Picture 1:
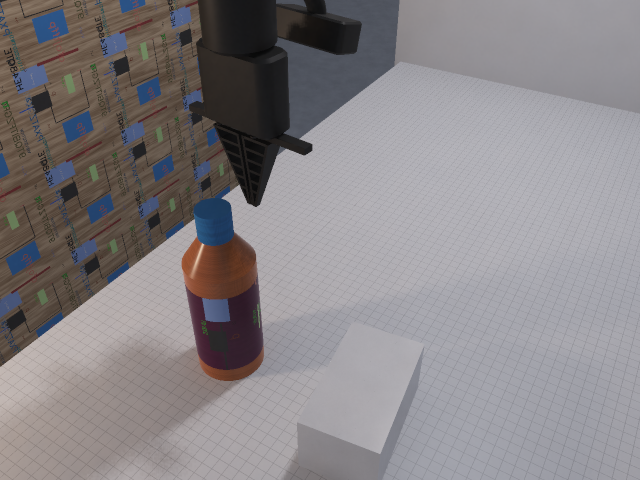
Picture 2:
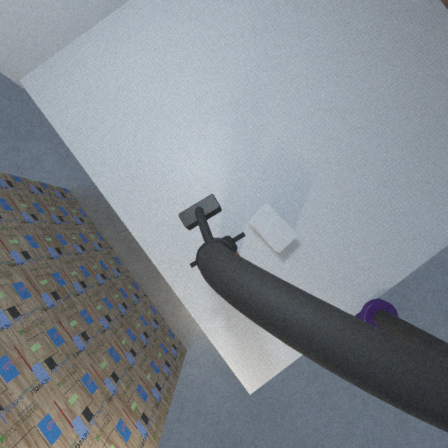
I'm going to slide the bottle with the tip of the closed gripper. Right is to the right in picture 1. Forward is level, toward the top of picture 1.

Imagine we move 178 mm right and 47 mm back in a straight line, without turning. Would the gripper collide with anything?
No.
